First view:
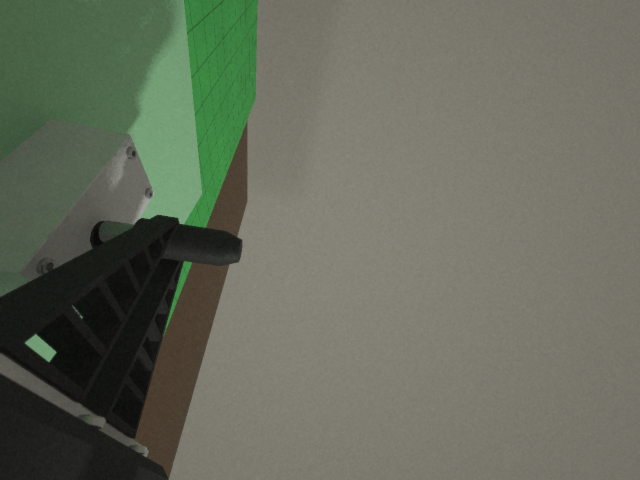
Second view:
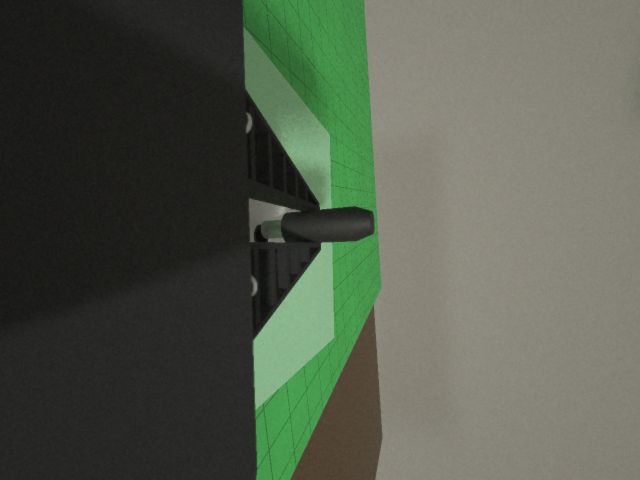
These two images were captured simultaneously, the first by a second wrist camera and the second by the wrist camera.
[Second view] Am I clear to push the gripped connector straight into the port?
No. Shift the gripped connector 3.3 mm toward the bottom of the picture. Then push it straight in.
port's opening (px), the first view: [101, 236]
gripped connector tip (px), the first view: [103, 230]
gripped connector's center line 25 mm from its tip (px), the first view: [169, 240]
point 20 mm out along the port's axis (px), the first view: [153, 243]
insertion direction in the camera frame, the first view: [-0.98, -0.15, -0.13]
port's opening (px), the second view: [261, 236]
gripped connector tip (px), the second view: [263, 230]
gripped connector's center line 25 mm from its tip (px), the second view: [309, 226]
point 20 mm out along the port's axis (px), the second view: [297, 234]
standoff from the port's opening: 1.7 mm
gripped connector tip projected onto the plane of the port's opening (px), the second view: [261, 230]
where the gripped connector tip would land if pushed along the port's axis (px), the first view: [98, 230]
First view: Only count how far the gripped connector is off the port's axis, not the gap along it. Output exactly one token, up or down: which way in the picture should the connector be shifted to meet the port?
down
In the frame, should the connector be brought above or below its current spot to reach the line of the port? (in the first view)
Below
